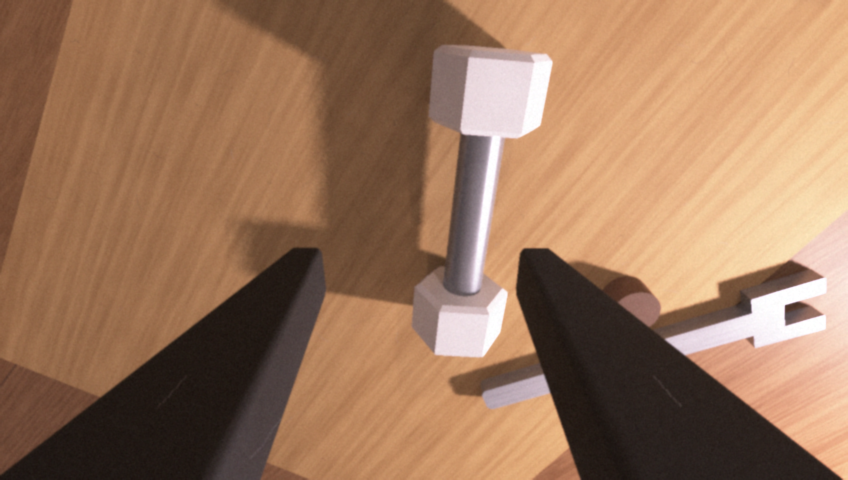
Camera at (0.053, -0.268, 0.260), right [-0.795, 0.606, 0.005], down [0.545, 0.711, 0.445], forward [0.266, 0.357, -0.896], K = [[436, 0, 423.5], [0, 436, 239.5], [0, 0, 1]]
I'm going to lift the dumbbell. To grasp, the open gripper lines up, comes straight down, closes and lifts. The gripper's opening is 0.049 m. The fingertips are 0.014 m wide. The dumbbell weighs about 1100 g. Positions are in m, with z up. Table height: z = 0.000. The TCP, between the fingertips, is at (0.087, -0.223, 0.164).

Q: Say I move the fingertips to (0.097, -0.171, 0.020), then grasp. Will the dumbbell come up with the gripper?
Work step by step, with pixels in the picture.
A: Open fingertips: (421, 216) and (502, 216)
Their height above the table: 0.020 m
Way in: clear.
The fingers overlap it by 0.017 m from their tips.
Width at the pads: 0.024 m
Once gripped, the pads press on it head-on.
Weight: about 1100 g
Center of mass: (471, 212), 0.005 m horizontally from the middle of where it's gripped
The pads can hold that.
Answer: Yes
